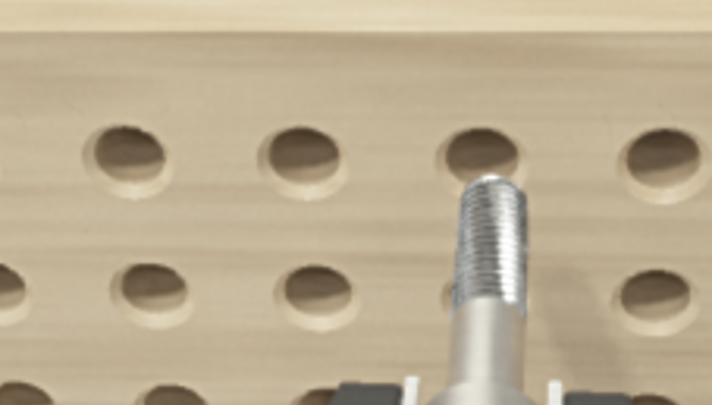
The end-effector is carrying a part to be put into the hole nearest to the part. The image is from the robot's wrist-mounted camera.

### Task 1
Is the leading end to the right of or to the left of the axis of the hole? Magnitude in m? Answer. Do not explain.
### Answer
right, 0.0017 m
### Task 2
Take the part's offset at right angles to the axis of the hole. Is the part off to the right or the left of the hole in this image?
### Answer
The right
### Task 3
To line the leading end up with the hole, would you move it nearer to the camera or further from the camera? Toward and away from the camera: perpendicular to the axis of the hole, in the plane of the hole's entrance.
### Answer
further
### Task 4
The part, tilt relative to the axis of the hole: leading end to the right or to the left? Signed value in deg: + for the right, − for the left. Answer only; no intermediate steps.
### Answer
0
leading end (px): [494, 200]
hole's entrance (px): [481, 164]
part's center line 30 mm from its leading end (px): [484, 389]
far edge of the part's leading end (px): [492, 227]
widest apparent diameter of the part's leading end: 68 px
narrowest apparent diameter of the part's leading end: 53 px
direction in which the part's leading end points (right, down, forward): [0.08, -0.64, 0.76]
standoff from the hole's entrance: 0.0127 m
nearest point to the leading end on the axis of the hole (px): [477, 230]
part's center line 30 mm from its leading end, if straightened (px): [483, 387]
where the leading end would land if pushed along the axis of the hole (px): [497, 135]
